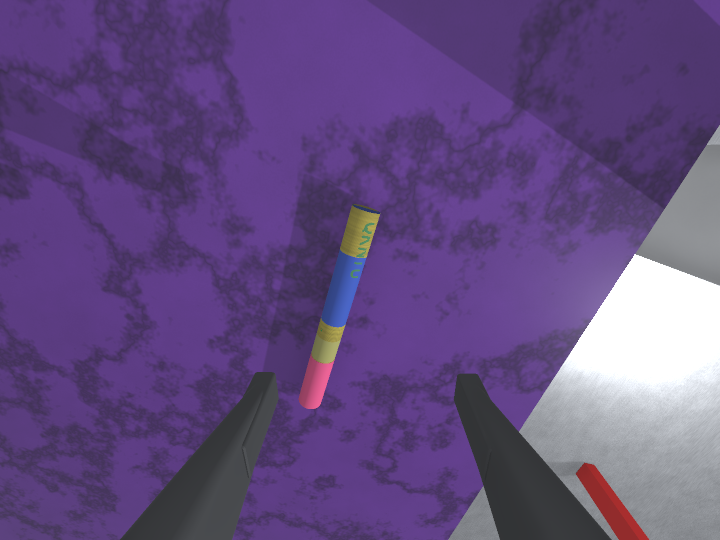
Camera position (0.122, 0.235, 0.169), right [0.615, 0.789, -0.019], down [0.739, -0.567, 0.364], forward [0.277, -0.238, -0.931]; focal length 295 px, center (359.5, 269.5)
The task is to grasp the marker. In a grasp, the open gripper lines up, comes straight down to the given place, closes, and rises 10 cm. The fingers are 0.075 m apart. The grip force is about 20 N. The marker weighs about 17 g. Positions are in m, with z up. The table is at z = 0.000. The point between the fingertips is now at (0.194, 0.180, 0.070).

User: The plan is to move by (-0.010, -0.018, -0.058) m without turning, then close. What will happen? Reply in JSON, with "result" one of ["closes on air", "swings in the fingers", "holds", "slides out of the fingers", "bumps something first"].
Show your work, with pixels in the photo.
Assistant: Open fingertips: (271, 320) and (394, 320)
Their height above the table: 0.013 m
Way in: clear.
The fingers overlap it by 0.003 m from their tips.
They meet a corner or a slope.
That's too steep for friction to hold.
Answer: {"result": "slides out of the fingers"}

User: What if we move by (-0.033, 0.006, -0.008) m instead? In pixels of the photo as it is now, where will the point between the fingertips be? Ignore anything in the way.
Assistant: (328, 316)
